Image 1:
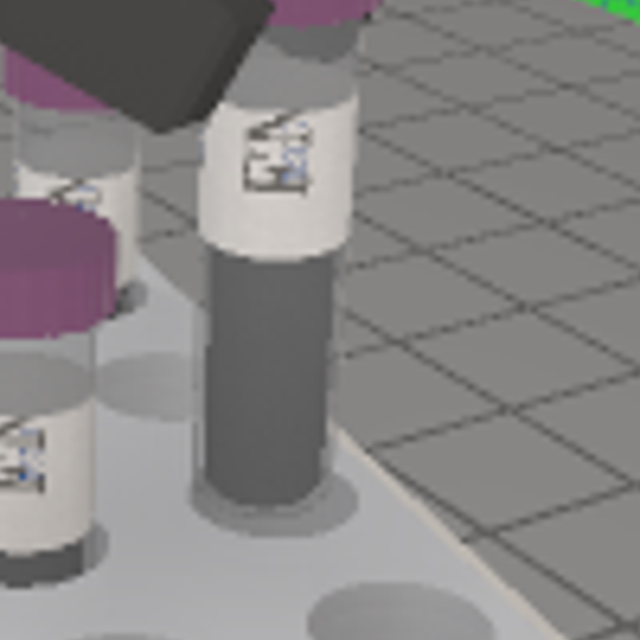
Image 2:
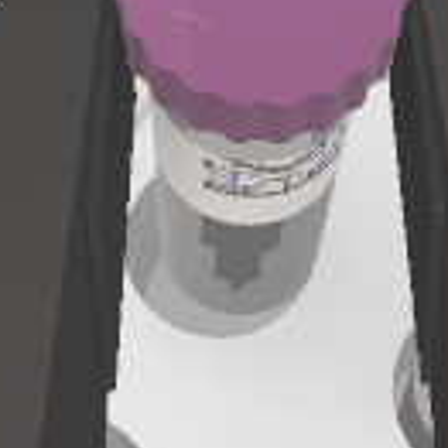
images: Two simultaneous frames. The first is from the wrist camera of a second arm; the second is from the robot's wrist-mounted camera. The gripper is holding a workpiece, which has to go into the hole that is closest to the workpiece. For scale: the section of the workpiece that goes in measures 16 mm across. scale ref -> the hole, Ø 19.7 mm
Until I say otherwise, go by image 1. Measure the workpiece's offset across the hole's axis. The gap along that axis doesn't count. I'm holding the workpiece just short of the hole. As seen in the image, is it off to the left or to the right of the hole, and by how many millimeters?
To the left, 1.3 mm

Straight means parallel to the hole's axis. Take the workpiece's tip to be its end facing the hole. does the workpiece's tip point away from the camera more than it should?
yes

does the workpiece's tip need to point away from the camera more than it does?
no

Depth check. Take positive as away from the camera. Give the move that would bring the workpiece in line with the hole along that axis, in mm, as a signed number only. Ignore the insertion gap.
+1.6
